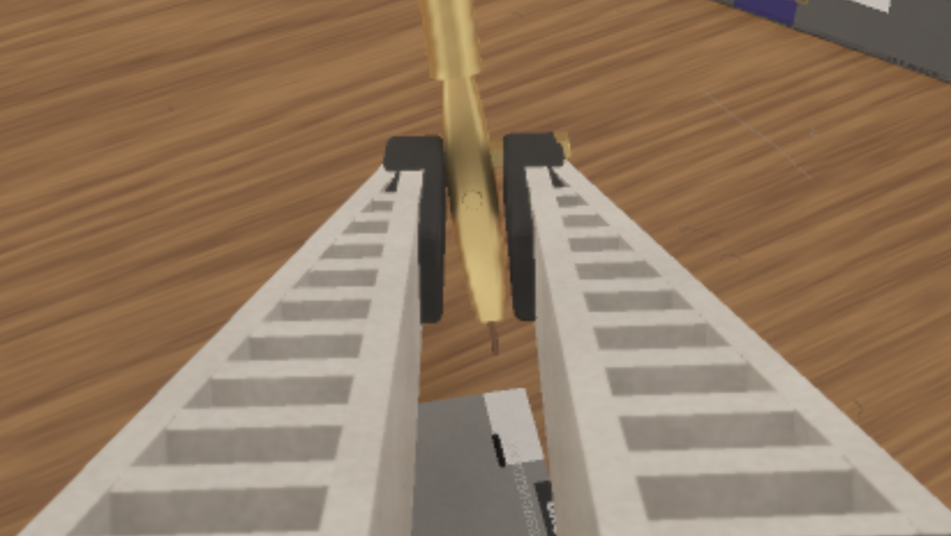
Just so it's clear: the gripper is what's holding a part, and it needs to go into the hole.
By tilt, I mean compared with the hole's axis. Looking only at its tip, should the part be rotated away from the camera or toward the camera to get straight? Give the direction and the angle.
Away from the camera, 27°
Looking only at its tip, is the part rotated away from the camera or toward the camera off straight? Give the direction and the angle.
Toward the camera, 27°
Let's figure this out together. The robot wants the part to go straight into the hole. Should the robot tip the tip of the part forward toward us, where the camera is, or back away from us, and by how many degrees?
Back away from us, 27 degrees.
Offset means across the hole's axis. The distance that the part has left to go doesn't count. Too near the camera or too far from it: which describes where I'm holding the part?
Too far from it.
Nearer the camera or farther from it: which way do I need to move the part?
Nearer the camera.
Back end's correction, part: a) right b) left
a
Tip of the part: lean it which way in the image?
Left
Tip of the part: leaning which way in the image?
Right
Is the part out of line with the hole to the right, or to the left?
left
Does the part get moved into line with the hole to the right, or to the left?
right
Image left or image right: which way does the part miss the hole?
Image left
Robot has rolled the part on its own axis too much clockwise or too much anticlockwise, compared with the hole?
clockwise
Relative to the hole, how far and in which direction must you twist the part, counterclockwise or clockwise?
Twist it 12° counterclockwise.
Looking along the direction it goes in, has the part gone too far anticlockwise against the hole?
No
